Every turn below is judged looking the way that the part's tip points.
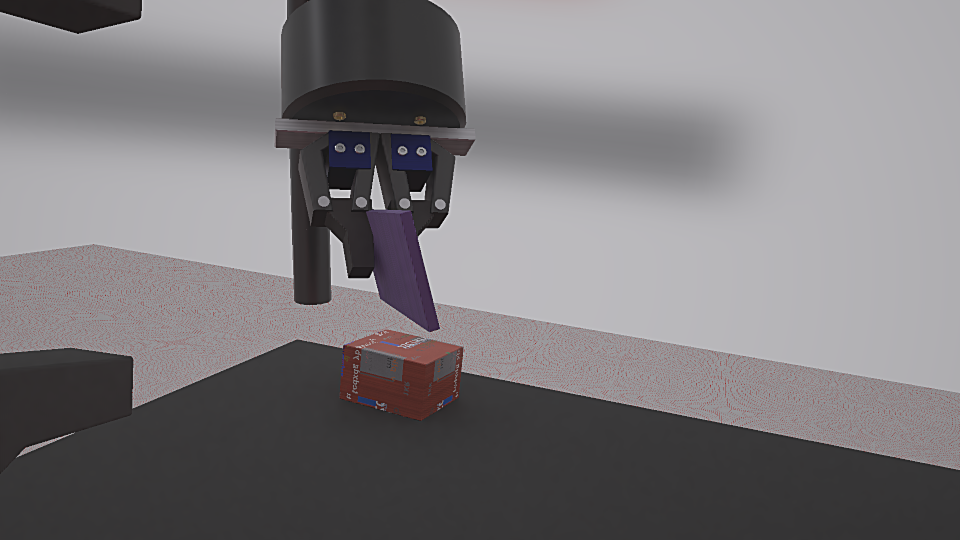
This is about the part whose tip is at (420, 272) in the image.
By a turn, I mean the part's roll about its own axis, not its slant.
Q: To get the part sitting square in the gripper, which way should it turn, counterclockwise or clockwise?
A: counterclockwise

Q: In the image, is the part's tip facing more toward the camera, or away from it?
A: toward

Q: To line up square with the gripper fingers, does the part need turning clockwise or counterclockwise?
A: counterclockwise
